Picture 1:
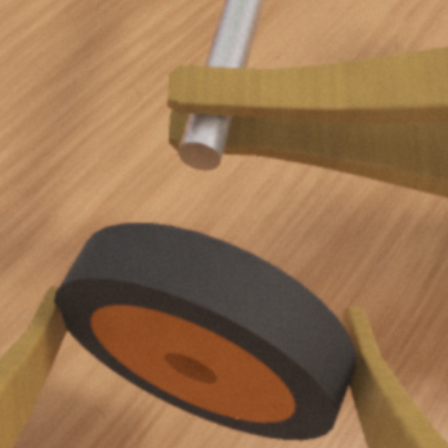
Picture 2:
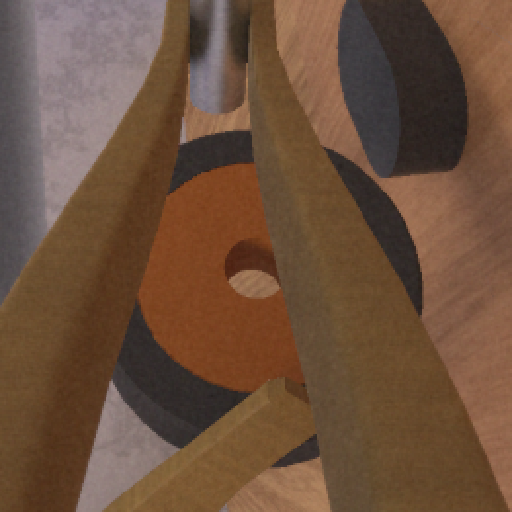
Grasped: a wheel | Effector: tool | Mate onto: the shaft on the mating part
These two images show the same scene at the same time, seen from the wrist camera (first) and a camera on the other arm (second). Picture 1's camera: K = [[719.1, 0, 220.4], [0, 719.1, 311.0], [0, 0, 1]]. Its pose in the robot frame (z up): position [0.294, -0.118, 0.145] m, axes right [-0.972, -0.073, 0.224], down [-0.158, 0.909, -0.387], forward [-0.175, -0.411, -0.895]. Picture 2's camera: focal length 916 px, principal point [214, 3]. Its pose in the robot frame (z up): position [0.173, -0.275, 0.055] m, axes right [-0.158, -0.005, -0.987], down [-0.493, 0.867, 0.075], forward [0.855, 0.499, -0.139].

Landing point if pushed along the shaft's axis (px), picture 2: [265, 146]
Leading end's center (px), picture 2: [256, 267]
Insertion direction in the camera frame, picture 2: [0.02, -0.78, -0.62]
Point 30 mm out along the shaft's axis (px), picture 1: [158, 298]
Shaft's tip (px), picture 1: [199, 156]
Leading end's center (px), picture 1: [217, 313]
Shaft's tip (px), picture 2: [217, 94]
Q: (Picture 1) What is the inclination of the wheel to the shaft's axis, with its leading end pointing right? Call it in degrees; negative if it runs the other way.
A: 11
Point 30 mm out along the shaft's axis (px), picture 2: [213, 226]
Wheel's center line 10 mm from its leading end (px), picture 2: [253, 294]
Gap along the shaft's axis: 27 mm
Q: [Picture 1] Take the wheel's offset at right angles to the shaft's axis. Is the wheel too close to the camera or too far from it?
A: Too far
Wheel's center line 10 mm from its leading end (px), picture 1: [193, 362]
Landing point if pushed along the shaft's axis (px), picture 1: [248, 189]
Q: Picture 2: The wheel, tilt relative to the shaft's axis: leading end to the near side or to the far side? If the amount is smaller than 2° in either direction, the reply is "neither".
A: Near side
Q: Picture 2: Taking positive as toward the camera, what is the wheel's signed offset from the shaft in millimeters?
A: +10 mm
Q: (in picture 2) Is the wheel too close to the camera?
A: Yes.
